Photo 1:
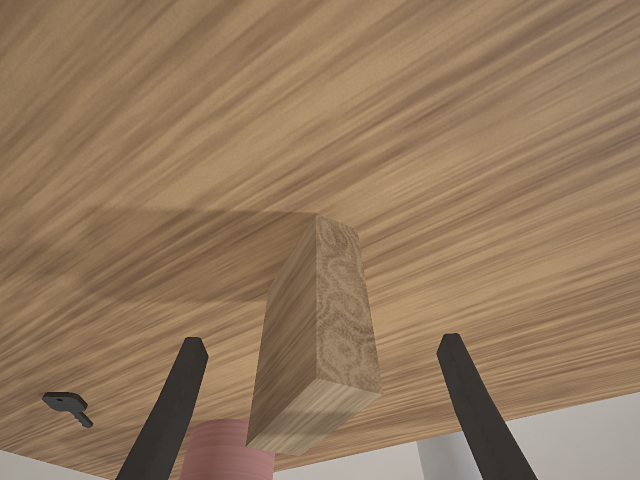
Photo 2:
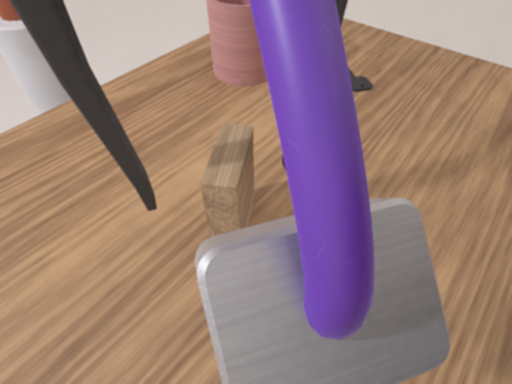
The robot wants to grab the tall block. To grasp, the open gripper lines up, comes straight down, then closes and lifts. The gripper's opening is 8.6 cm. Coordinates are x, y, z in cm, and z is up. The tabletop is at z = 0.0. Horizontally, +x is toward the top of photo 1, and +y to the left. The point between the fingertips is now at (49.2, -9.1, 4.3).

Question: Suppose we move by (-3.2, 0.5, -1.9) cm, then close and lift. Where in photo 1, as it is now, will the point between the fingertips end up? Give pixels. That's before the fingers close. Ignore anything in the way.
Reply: (311, 348)

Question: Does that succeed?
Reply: No

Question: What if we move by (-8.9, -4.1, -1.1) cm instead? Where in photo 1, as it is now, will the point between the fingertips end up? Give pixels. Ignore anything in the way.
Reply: (393, 415)

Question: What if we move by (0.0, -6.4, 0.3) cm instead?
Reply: (499, 352)
